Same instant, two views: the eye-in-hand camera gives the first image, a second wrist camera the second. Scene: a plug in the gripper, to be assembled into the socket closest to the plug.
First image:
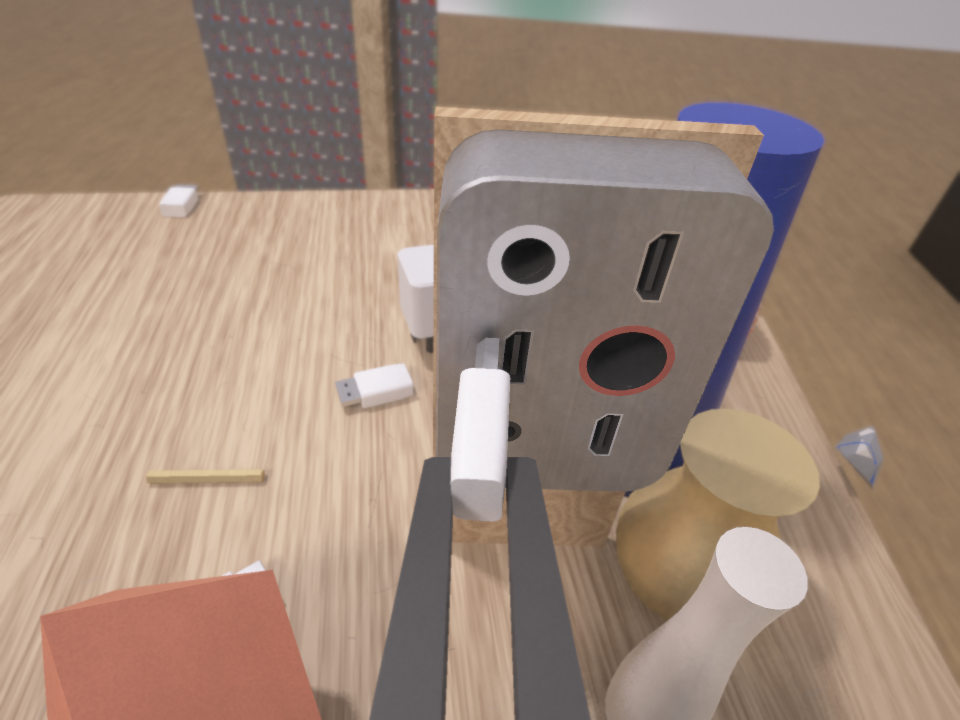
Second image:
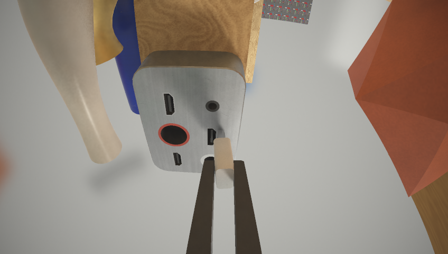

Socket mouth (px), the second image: (211, 137)
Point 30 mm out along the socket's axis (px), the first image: (523, 473)
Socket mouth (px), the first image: (515, 357)
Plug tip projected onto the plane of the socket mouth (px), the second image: (221, 137)
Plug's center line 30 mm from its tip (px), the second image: (224, 175)

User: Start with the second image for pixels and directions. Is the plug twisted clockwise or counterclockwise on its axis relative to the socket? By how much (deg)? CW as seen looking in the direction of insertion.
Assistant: Counterclockwise, 3°

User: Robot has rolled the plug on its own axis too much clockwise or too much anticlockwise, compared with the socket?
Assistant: anticlockwise
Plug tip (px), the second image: (221, 138)
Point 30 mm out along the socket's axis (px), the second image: (209, 178)
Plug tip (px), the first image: (488, 359)

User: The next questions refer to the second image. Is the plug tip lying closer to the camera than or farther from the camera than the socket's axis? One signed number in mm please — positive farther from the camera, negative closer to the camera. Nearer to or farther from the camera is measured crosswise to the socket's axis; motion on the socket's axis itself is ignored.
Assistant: 0.1
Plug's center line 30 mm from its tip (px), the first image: (478, 488)

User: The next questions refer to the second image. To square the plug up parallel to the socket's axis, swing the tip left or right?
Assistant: Right

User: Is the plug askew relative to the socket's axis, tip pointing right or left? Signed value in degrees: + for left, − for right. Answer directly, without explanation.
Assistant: 3

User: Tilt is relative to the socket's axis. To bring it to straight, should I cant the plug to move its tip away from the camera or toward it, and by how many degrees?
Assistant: Tip toward the camera, 7°

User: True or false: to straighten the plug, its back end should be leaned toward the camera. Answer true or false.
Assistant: false
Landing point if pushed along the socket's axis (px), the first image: (487, 356)
